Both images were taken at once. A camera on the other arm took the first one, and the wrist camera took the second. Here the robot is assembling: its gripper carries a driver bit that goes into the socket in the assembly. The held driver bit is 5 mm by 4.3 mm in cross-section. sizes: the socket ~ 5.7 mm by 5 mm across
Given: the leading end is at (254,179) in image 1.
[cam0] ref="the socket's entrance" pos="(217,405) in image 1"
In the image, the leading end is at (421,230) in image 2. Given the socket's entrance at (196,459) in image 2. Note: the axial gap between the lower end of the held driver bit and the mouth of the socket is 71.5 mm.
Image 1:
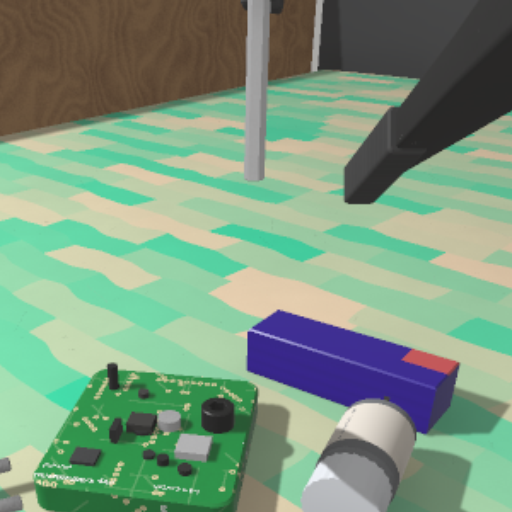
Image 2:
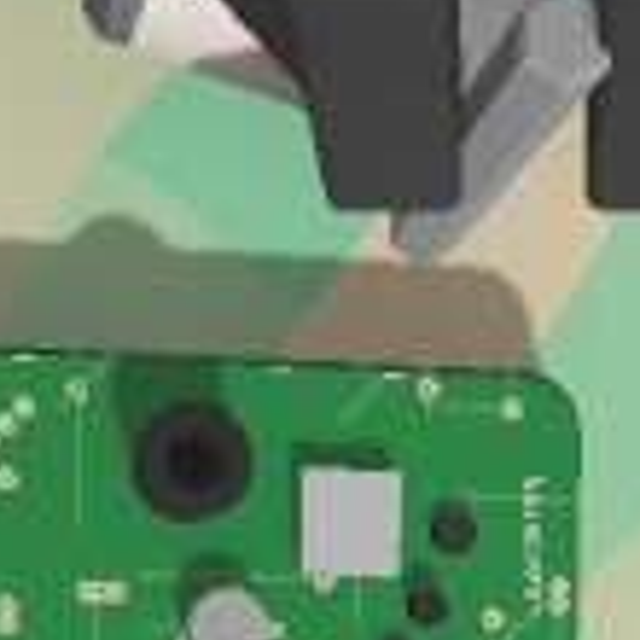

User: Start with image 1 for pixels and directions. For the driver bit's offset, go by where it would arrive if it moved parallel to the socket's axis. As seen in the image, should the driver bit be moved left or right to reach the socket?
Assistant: Left

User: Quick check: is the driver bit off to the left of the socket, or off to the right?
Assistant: It's off to the right.

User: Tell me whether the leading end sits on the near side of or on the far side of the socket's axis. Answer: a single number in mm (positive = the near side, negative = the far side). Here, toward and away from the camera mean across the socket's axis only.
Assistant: 6.3

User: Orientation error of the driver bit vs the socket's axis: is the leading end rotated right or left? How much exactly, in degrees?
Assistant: Right, 0.4°

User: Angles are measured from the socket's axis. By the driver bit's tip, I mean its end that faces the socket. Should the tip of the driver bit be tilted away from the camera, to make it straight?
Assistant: Yes

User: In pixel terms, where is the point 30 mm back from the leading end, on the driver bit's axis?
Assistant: (257,42)

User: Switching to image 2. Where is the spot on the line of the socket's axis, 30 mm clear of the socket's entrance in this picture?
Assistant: (249,427)

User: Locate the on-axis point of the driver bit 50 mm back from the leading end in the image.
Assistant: (528,87)

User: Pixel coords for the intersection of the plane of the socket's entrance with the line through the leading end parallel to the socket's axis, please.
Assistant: (253,357)

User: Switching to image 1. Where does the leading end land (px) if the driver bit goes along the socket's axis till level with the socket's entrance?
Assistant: (245,417)
